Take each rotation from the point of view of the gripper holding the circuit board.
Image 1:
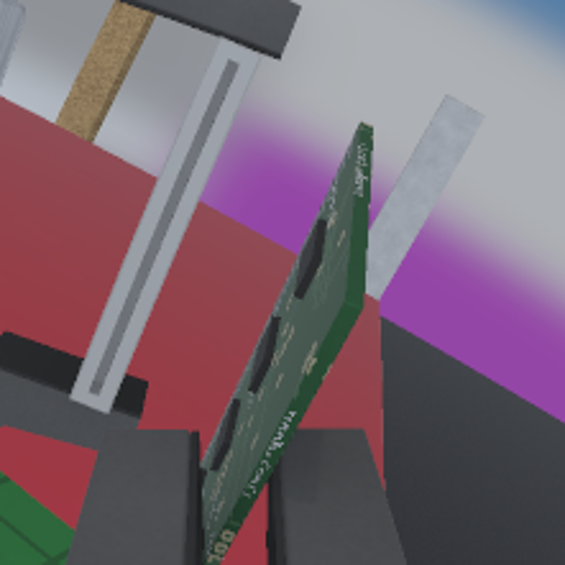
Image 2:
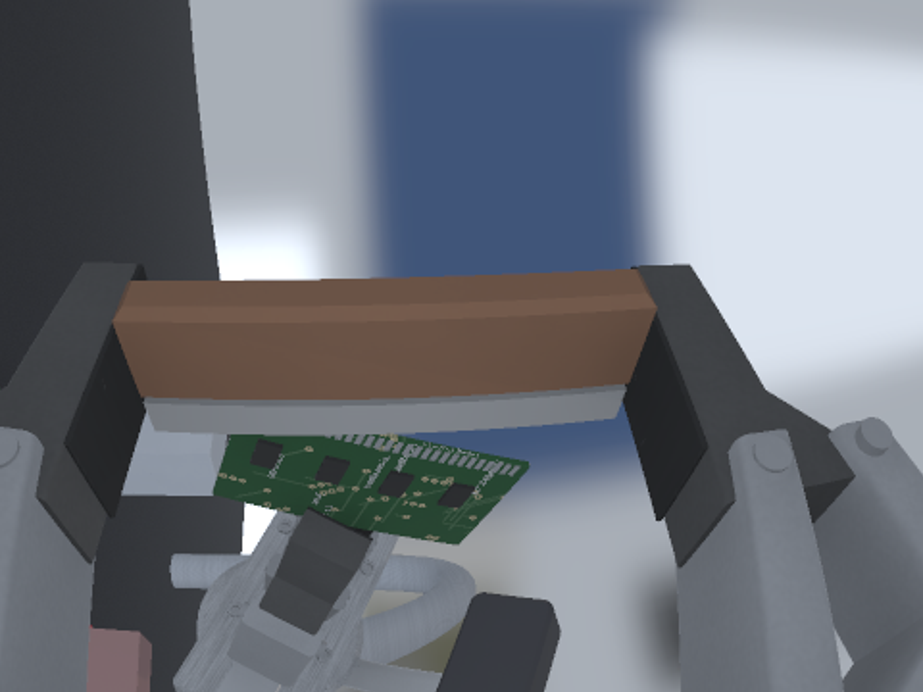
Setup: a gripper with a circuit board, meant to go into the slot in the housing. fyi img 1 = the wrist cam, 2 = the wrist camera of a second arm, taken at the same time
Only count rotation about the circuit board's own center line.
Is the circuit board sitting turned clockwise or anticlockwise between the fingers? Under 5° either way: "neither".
clockwise
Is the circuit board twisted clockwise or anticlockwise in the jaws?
clockwise
